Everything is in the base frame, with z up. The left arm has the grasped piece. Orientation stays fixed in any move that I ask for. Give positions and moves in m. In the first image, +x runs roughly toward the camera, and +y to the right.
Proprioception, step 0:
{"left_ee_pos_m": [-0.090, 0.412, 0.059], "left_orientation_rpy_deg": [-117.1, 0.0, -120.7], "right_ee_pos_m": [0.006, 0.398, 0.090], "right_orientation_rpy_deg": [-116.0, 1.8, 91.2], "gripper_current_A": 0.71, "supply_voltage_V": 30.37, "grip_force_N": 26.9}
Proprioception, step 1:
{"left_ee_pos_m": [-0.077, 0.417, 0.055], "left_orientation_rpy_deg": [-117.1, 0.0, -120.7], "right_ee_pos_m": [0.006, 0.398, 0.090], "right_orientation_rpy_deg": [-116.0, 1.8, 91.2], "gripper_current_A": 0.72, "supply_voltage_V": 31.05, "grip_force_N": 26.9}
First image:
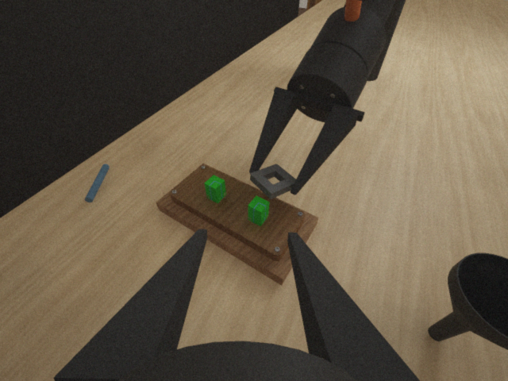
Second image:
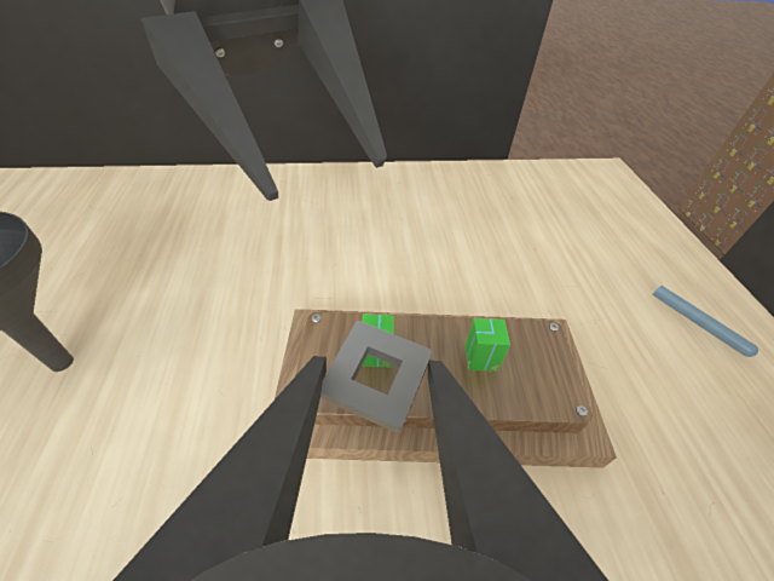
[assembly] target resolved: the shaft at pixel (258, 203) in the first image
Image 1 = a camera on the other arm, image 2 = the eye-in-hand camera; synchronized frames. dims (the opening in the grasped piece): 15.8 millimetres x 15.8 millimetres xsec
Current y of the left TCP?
0.417 m
